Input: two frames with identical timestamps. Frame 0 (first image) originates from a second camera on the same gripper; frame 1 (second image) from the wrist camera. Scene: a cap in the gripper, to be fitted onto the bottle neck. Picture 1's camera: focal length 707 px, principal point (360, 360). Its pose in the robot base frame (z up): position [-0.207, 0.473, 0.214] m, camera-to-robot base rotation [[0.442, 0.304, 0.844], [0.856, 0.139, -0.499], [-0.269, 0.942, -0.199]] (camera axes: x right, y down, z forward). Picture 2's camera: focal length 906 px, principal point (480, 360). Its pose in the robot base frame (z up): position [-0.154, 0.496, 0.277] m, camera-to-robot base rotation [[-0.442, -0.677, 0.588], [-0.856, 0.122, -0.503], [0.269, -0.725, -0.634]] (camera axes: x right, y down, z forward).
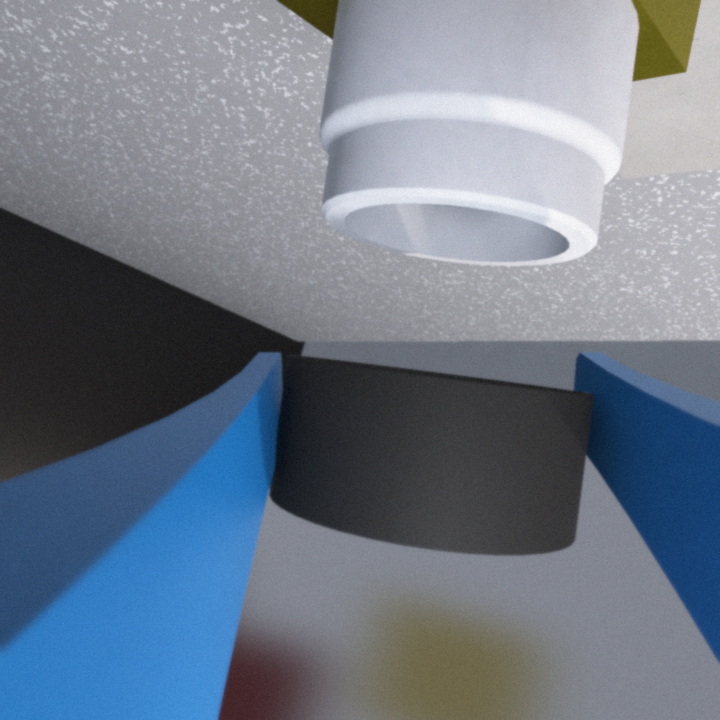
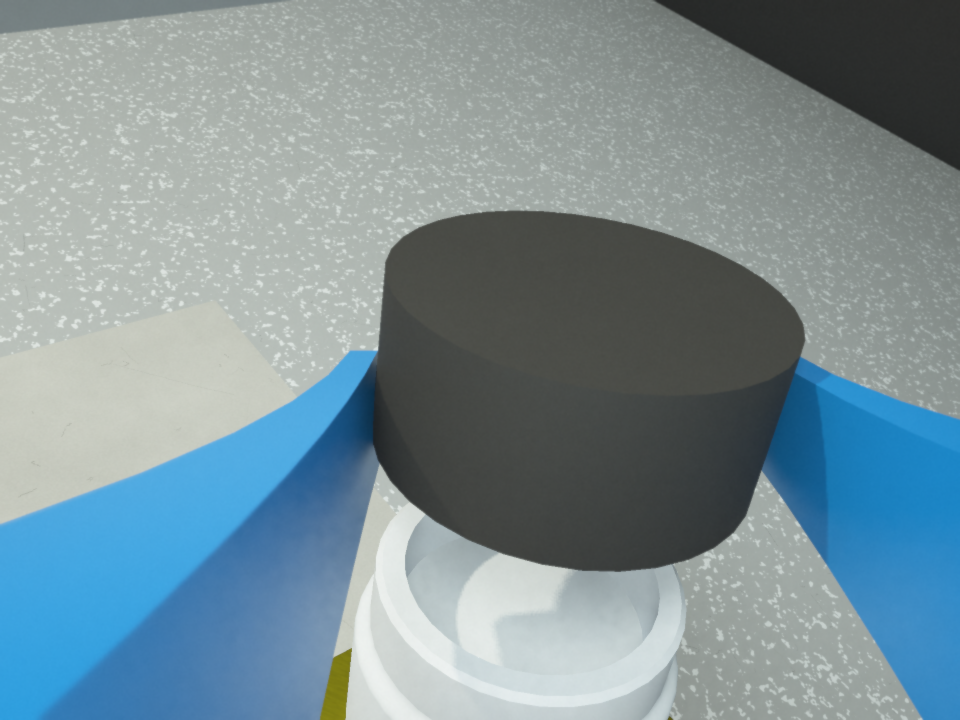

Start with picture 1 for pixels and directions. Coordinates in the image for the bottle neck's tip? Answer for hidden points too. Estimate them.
(454, 236)
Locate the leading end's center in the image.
(436, 373)
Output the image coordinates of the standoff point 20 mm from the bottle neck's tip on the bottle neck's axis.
(439, 342)
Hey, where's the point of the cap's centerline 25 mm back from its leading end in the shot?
(419, 507)
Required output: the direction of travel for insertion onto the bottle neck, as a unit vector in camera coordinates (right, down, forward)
[0.14, -0.99, 0.04]
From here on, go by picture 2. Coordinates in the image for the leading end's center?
(561, 441)
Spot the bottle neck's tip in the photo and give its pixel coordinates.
(532, 569)
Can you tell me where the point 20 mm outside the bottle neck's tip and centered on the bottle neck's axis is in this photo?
(555, 473)
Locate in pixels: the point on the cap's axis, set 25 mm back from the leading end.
(592, 287)
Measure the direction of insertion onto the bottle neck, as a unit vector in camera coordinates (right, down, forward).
[-0.14, 0.84, 0.52]
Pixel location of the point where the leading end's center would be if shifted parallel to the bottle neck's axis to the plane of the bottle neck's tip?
(531, 568)
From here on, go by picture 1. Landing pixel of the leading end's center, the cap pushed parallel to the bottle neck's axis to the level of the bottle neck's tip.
(455, 236)
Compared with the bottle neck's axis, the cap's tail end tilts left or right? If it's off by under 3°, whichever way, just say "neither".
neither
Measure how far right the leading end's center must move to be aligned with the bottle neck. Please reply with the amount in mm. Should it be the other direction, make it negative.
0
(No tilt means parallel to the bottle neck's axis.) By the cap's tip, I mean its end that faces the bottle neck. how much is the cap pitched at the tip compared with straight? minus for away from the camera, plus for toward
+3°
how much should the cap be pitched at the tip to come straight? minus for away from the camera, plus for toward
-3°
